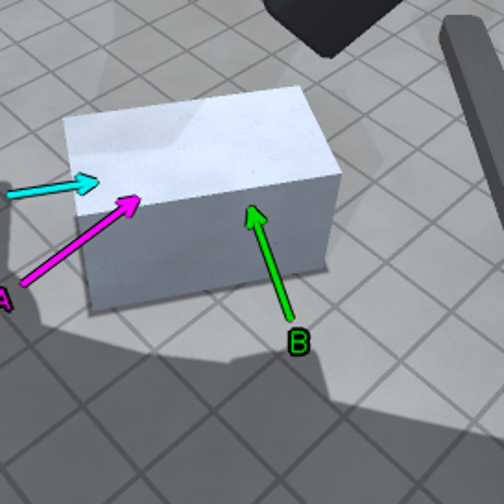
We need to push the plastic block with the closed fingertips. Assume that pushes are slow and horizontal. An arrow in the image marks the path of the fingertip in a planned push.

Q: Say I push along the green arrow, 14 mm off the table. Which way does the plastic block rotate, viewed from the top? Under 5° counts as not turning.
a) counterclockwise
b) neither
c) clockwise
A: a

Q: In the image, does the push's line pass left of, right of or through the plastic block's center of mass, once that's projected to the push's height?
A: Right of it

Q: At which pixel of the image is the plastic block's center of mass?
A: [198, 195]

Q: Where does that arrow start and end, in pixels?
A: From [290, 318] to [251, 209]
